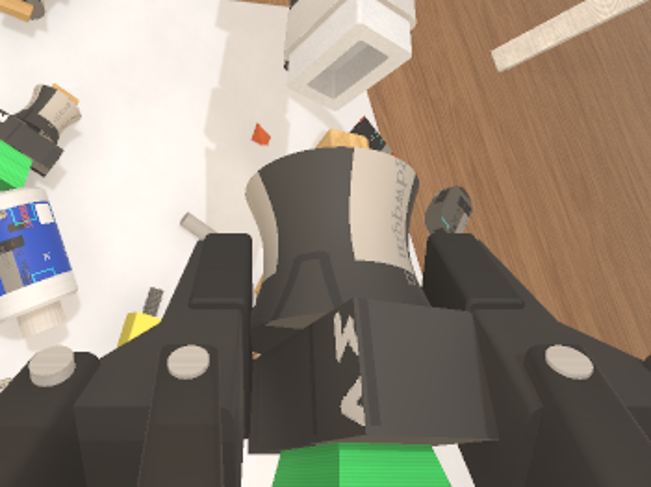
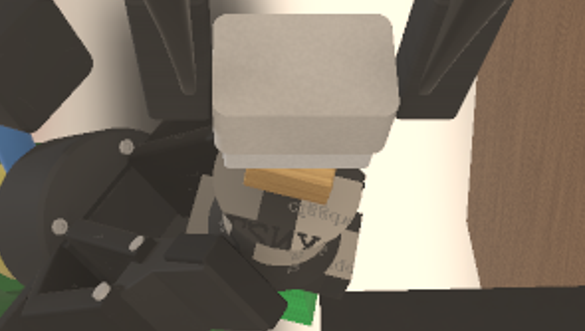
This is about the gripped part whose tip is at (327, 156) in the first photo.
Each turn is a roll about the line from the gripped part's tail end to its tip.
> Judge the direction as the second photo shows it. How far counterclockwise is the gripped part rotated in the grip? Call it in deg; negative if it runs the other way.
20
